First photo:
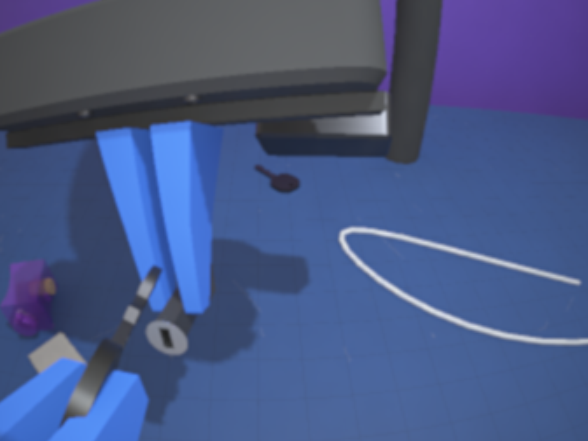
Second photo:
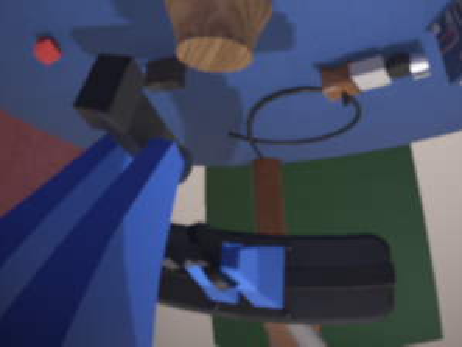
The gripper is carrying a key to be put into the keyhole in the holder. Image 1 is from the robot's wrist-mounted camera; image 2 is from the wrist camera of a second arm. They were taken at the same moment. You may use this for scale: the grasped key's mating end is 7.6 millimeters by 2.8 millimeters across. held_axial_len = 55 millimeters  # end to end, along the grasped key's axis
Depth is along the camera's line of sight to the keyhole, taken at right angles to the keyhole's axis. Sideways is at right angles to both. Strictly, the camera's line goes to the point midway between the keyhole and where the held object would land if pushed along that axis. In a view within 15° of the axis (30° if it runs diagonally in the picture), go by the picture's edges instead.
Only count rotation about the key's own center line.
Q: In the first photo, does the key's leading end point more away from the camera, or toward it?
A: Away
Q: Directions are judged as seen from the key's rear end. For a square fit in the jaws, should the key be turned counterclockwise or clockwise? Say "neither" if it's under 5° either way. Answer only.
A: Counterclockwise
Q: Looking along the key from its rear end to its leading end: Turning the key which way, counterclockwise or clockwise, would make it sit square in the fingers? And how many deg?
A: Counterclockwise, 30°
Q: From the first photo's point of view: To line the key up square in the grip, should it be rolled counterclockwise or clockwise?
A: Counterclockwise
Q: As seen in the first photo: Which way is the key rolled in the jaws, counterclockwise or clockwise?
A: Clockwise
